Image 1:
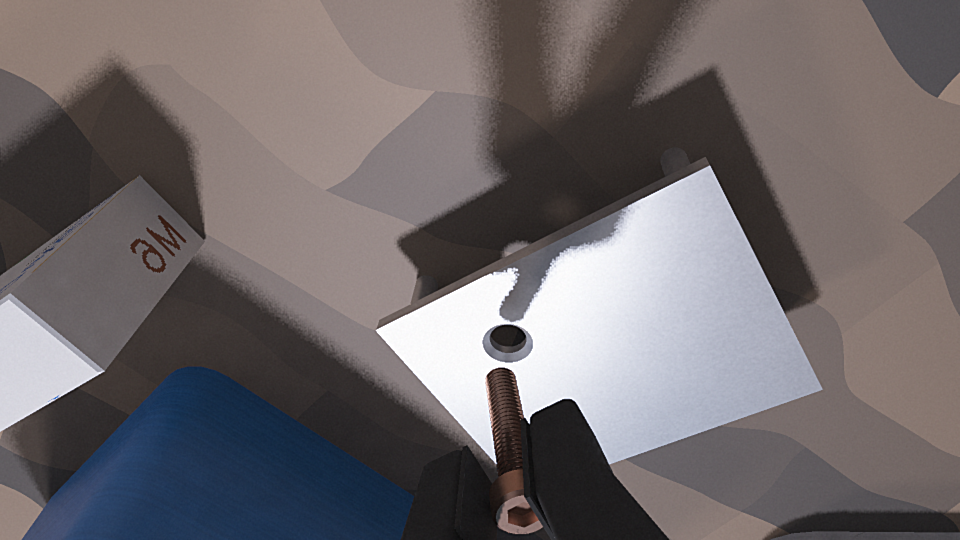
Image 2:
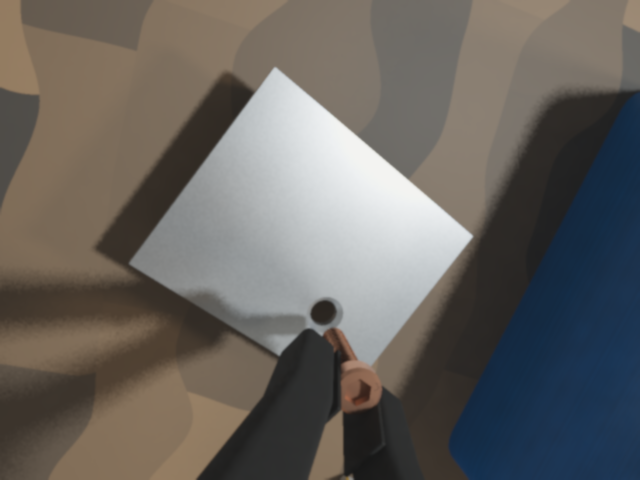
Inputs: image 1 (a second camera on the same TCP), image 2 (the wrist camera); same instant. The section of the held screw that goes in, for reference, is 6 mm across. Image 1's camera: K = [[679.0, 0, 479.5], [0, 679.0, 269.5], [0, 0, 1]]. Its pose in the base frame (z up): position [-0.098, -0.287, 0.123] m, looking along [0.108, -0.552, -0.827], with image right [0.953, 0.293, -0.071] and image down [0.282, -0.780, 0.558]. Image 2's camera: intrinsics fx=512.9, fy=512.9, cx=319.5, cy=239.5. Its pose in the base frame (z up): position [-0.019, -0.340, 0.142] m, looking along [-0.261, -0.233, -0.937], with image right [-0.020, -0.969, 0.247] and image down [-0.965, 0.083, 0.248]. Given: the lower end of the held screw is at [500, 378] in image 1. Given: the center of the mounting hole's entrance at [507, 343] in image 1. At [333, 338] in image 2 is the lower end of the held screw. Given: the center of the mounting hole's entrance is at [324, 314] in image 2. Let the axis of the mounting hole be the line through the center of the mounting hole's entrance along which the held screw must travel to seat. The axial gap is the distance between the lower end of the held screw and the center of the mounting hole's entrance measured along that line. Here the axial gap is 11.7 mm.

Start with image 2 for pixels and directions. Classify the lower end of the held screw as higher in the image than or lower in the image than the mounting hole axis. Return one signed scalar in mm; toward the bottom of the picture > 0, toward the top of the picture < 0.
+1.3

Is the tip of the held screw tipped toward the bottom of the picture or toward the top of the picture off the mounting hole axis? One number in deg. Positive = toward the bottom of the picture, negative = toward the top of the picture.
+7

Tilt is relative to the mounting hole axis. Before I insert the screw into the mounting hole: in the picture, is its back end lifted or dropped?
Lifted

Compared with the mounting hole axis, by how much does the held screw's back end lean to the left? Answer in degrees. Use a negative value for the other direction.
+7

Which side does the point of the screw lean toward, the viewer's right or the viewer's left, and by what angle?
The viewer's right, 7°
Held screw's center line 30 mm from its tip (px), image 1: [522, 508]
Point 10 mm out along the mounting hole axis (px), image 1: [505, 378]
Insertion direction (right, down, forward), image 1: [0.07, -0.56, 0.83]
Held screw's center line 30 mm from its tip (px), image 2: [357, 390]
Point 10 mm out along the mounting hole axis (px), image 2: [335, 330]
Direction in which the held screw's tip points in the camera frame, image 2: [-0.13, -0.13, 0.98]
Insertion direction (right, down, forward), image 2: [-0.25, -0.25, 0.94]
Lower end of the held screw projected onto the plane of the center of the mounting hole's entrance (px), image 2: [321, 320]
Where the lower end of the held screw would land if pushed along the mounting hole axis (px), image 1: [503, 338]

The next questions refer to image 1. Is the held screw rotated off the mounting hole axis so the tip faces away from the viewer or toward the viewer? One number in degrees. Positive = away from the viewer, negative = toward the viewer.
+5

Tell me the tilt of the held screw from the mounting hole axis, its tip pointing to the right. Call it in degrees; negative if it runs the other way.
-9

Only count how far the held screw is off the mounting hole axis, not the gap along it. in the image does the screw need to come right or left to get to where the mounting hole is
right
